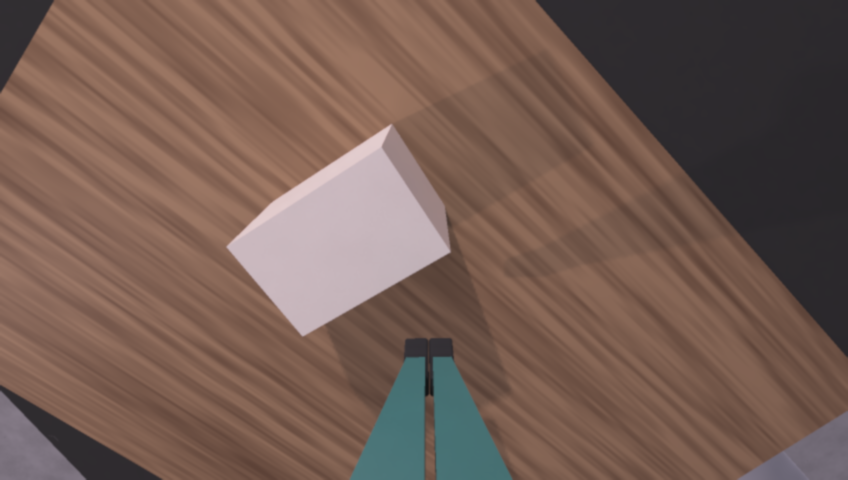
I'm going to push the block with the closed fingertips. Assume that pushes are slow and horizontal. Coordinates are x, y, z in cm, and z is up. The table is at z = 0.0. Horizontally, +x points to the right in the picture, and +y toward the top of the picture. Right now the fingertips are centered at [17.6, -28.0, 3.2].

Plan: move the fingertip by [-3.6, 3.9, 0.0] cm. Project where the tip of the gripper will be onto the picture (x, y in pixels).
[312, 241]

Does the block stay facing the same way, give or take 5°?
No.
